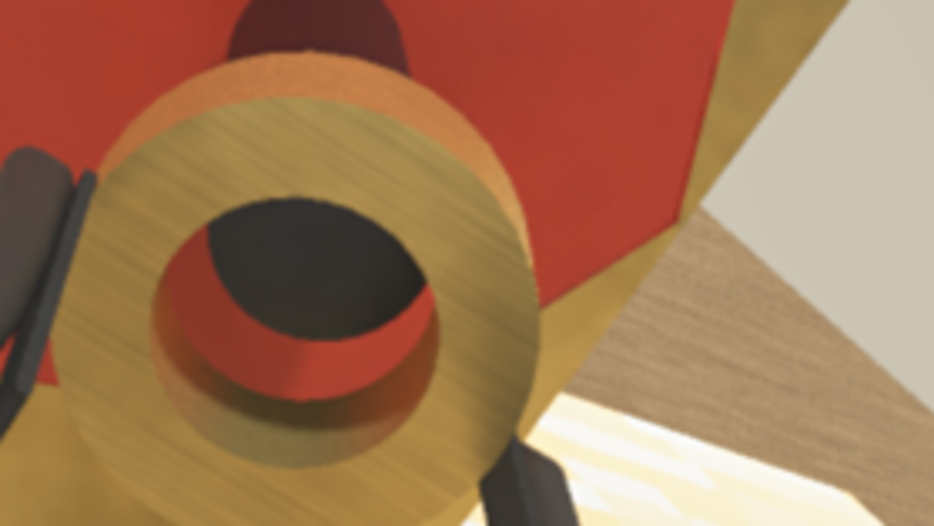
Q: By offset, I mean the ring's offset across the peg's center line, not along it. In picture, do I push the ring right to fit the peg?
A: Yes
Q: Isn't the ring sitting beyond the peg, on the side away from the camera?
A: Yes
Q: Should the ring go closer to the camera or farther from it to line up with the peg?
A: Closer
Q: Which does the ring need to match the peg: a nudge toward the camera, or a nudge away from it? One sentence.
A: It needs a nudge toward the camera.
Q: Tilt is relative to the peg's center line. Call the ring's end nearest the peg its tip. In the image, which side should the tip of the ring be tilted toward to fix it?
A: Left
